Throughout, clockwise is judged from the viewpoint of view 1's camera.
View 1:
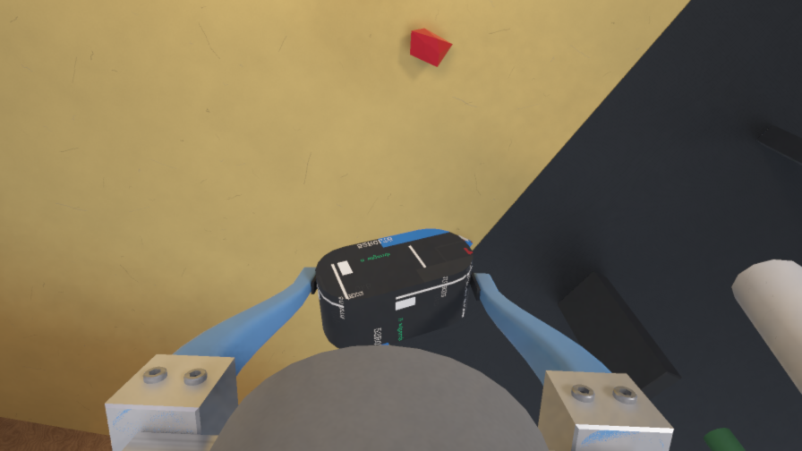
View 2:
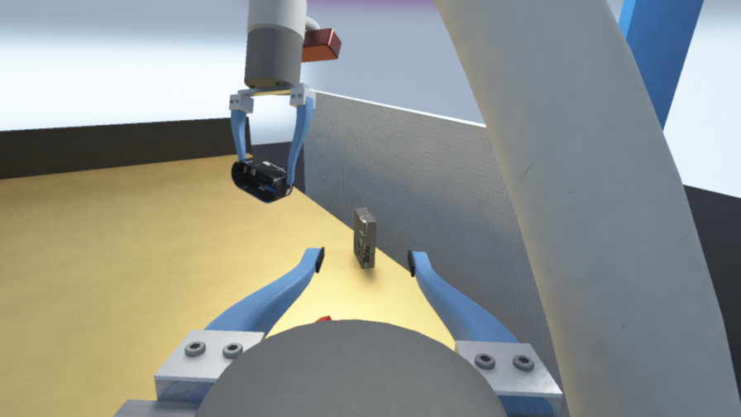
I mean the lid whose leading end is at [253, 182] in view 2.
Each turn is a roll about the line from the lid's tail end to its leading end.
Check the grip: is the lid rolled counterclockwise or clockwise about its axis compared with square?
Counterclockwise

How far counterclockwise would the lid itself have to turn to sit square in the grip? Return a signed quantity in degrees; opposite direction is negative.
-24
